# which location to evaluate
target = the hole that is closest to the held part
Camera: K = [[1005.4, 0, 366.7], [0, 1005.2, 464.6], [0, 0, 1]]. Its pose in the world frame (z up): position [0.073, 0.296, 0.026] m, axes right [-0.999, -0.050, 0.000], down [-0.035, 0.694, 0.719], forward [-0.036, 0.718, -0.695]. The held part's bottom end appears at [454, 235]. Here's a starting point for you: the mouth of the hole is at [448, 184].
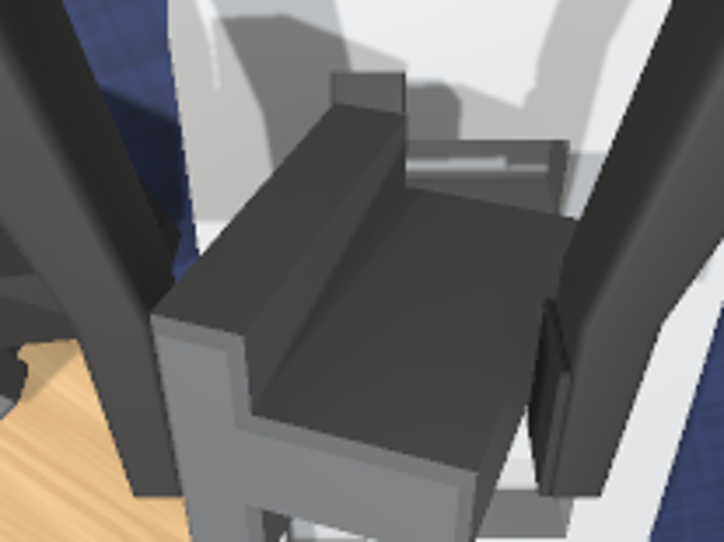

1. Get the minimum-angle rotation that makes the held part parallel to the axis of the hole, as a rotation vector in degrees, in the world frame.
[0, -20, 0]

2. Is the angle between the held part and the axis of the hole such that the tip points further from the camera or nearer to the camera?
Further

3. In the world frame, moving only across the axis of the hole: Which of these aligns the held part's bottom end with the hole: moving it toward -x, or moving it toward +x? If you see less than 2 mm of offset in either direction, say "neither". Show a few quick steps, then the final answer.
Move to the right ≈ 0.0 mm, along [-0.98, -0.20, 0.00]
Move further from the camera ≈ 0.0 mm, along [-0.20, 0.98, 0.00]
x: 0.0 × -0.98 + 0.0 × -0.2 = 0.0 mm
Answer: neither

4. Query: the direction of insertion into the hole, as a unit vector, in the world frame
[0.00, 0.00, -1.00]

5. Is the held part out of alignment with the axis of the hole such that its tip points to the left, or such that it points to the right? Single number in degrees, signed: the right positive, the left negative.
20

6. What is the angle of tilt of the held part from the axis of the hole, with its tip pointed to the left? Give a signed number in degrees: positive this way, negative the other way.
-20
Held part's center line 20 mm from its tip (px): [404, 322]
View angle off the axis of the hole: 31°
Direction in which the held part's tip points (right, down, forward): [0.35, -0.66, 0.67]
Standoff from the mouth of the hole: 12.8 mm
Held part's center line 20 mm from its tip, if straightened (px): [464, 331]
